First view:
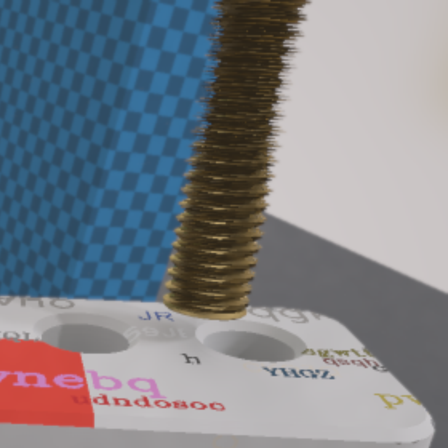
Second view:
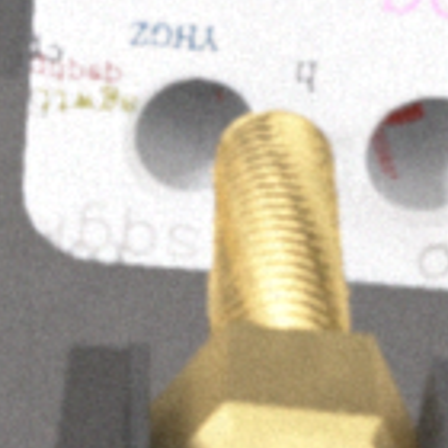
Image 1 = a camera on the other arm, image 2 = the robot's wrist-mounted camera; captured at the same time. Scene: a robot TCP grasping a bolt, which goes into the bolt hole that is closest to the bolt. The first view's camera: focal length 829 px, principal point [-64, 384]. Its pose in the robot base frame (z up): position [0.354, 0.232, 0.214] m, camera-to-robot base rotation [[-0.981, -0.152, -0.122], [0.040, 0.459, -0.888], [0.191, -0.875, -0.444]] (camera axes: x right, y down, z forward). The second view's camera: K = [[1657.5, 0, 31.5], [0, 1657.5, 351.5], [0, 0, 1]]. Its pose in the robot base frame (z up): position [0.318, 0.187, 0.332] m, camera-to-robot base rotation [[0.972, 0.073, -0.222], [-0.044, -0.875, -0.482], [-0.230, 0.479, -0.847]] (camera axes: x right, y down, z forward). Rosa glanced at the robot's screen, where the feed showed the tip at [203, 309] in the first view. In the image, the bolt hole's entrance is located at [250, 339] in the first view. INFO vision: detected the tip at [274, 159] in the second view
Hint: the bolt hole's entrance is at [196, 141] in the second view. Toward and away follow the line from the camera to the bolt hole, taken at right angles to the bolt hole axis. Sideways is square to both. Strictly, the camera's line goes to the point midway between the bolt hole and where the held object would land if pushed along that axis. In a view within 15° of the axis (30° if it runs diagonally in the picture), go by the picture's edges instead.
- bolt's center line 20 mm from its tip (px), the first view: [230, 165]
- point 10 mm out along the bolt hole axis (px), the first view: [263, 273]
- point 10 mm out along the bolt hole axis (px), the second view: [198, 181]
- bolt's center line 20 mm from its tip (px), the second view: [277, 267]
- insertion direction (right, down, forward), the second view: [0.06, -0.50, 0.87]
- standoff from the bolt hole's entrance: 0.5 cm
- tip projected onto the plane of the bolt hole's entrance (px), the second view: [271, 141]
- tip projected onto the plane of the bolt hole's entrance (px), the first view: [198, 338]

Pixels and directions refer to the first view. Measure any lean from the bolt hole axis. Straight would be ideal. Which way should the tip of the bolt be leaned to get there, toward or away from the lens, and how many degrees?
Away from the lens, 6°

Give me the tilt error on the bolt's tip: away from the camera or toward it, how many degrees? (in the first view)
Toward the camera, 6°

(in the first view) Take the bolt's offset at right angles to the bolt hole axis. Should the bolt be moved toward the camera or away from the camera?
away from the camera

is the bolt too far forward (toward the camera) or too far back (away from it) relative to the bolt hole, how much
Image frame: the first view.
too far forward, 3 mm

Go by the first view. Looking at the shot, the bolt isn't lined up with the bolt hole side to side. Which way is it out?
Left

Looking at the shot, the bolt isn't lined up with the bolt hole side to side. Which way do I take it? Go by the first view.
Right
